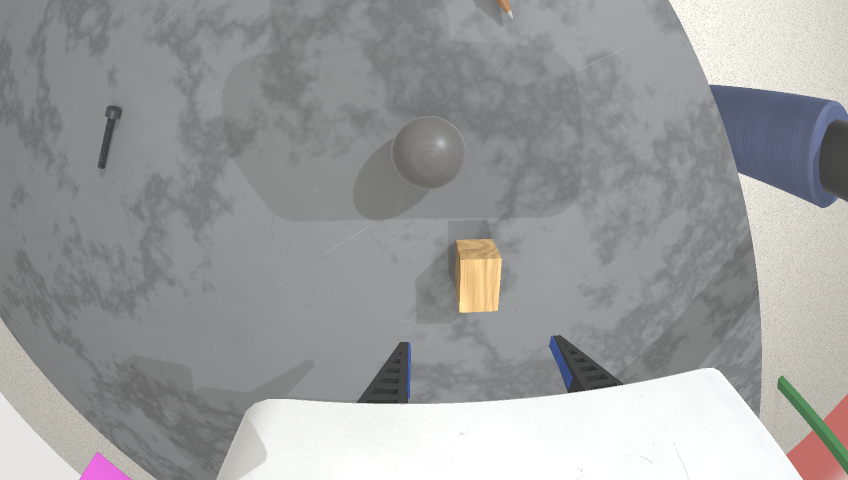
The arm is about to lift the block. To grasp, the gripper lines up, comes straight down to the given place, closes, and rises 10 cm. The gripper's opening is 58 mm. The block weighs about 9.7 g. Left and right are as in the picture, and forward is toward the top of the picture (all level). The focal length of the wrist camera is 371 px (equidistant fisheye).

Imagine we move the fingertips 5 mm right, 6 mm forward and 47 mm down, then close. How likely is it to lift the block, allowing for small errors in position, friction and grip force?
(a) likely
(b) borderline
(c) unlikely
b

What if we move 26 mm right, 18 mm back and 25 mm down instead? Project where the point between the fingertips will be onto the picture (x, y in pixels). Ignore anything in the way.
(522, 340)

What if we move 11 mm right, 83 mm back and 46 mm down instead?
(477, 399)
